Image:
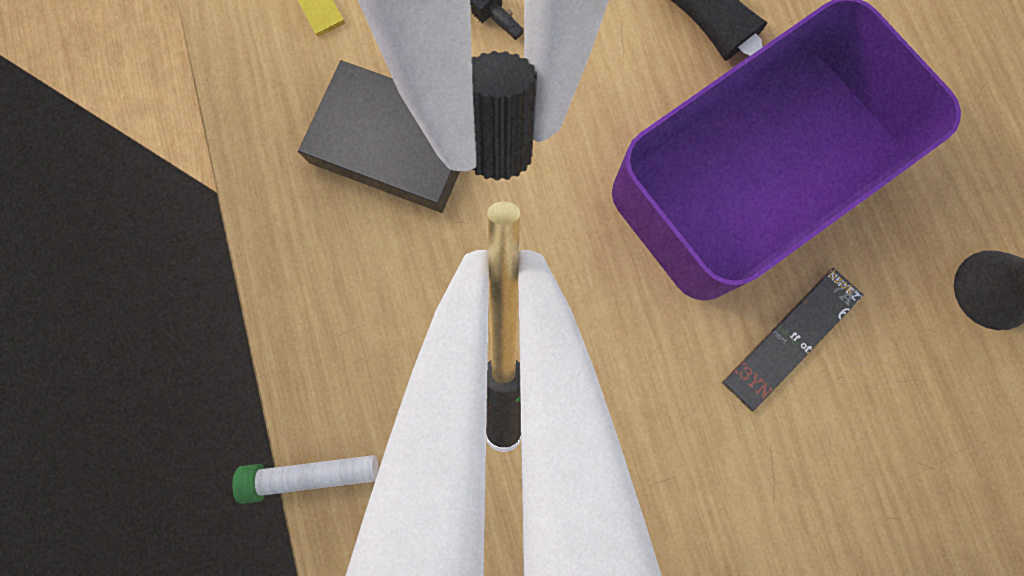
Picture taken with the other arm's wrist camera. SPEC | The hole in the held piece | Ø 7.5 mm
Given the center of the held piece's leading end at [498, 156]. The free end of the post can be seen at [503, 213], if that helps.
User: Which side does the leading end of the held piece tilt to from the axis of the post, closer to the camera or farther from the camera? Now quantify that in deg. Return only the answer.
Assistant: farther, 3.1°

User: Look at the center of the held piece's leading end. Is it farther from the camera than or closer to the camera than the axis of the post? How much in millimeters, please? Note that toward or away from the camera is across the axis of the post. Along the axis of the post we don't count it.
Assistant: farther, 4 mm
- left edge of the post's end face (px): [487, 213]
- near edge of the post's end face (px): [503, 224]
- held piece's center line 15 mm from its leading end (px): [498, 96]
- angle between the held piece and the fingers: 3.1°
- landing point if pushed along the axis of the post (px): [498, 201]
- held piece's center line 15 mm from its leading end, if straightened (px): [497, 93]
